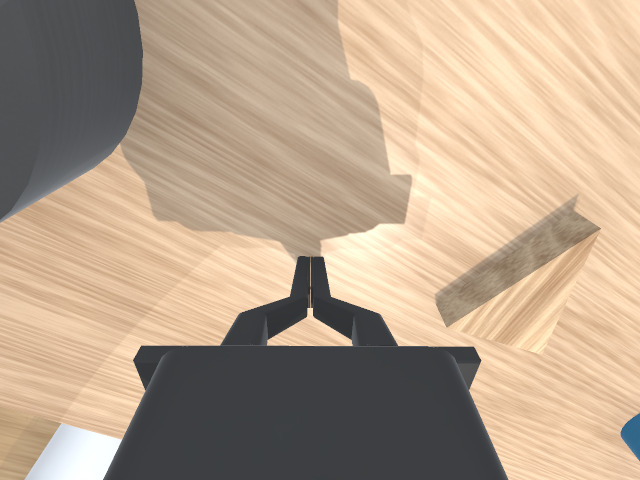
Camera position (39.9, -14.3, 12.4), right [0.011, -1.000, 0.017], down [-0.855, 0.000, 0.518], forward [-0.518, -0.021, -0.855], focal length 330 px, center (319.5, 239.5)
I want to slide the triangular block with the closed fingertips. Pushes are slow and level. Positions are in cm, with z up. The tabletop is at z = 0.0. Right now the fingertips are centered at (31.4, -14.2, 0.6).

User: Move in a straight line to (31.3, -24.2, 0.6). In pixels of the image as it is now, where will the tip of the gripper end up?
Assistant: (533, 270)

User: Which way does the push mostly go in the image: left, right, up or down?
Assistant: right

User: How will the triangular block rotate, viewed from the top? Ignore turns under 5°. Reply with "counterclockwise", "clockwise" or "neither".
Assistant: clockwise

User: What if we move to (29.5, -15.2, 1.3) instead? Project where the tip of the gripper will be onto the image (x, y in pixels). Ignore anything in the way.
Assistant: (333, 310)

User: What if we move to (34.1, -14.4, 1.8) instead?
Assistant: (316, 228)
